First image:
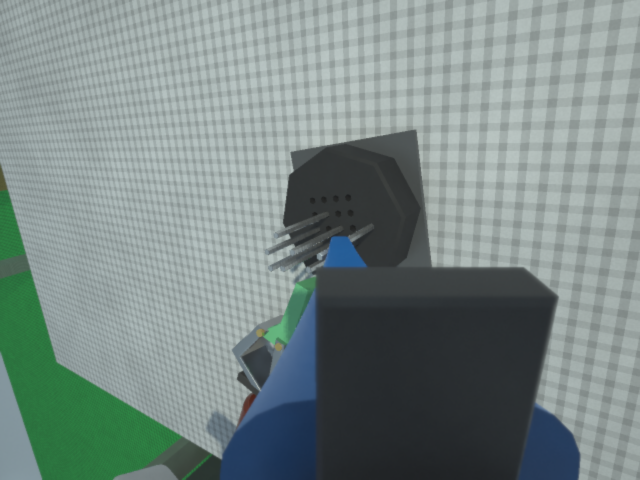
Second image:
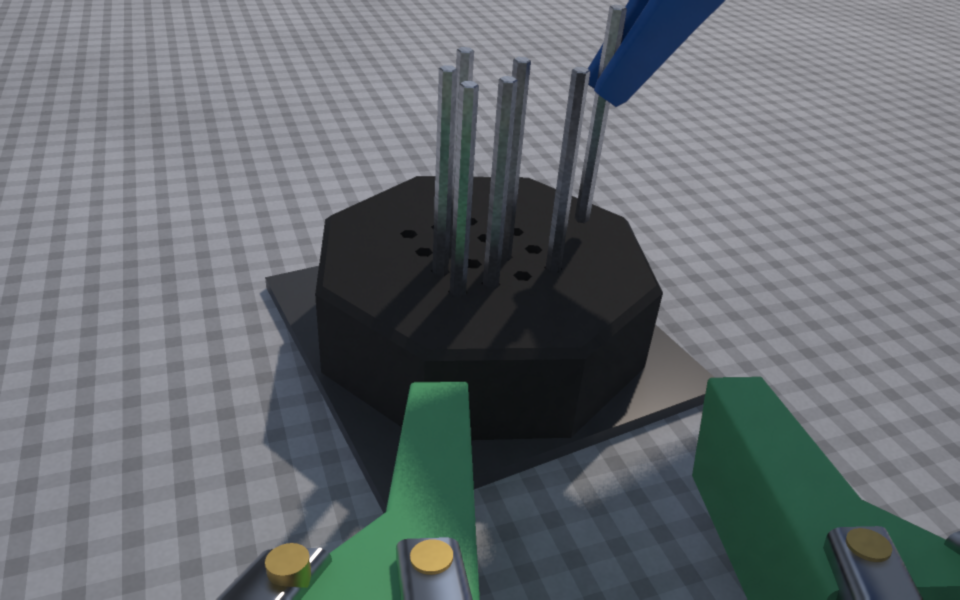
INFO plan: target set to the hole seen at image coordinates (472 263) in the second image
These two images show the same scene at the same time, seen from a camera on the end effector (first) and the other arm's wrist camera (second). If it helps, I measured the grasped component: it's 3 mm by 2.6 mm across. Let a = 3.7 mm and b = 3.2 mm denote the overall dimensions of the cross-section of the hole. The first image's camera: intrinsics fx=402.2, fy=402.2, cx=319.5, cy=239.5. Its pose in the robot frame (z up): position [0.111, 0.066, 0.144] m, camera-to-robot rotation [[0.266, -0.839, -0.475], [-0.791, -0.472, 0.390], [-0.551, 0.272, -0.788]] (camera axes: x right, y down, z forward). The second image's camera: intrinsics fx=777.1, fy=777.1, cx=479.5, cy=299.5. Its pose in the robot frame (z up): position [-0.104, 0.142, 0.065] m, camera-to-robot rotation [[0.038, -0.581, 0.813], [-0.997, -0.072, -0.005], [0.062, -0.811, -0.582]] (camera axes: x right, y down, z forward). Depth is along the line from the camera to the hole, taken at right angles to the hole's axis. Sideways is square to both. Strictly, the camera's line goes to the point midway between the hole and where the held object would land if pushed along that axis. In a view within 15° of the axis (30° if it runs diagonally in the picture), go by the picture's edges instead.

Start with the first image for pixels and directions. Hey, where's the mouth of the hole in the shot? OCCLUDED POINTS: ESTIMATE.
(328,229)
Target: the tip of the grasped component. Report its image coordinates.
(371,226)
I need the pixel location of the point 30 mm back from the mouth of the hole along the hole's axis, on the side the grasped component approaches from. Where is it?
(292,246)
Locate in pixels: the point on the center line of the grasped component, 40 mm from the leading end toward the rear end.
(323,254)
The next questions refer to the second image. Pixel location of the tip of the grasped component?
(581,220)
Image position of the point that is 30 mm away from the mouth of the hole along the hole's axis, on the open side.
(482,116)
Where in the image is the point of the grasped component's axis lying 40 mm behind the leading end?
(615,22)
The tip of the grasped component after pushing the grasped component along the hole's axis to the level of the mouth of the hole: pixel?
(579,234)
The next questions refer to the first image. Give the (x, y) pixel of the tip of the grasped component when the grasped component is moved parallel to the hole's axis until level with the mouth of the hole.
(374,224)
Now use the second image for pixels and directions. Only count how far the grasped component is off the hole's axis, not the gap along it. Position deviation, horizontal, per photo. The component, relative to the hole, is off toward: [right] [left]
Right
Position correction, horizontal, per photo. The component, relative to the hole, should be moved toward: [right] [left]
Left
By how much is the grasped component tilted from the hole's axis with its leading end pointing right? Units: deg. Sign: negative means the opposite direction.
-0.6
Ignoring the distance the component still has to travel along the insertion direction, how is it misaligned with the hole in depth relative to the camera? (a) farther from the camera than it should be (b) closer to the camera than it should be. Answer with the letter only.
a
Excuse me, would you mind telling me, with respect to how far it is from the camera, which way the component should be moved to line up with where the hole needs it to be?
Nearer the camera
